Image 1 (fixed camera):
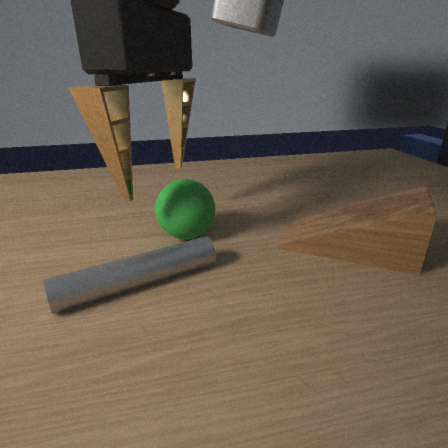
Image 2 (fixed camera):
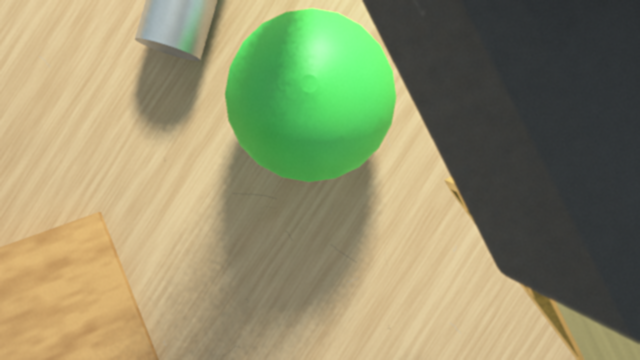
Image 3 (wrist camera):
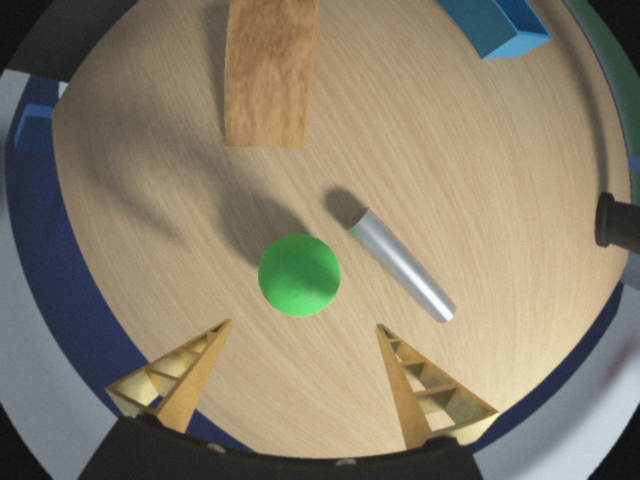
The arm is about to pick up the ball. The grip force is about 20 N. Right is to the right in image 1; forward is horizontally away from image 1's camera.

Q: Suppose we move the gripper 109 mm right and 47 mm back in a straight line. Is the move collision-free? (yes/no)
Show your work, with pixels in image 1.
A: Path of the gripper's tip: [157, 181] to [300, 201]
Height above the table: 48 mm to 48 mm
Nothing is in the way.
Answer: yes
